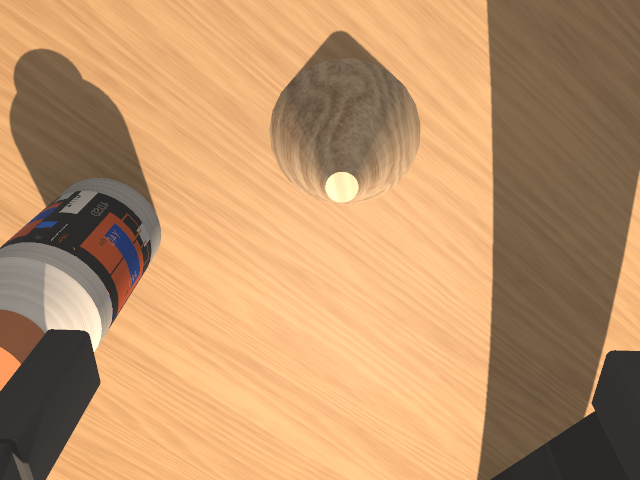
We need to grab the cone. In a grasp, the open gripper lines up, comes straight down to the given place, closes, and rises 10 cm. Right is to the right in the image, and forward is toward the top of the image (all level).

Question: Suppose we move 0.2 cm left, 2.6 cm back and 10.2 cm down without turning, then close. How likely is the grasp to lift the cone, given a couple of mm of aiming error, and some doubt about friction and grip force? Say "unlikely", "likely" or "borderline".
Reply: unlikely

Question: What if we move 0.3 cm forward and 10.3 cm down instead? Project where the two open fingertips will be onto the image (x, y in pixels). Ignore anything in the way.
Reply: [209, 164] and [489, 170]

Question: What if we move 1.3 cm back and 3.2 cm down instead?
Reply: [153, 317] and [539, 331]

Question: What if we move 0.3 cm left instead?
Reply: [80, 357] and [580, 377]
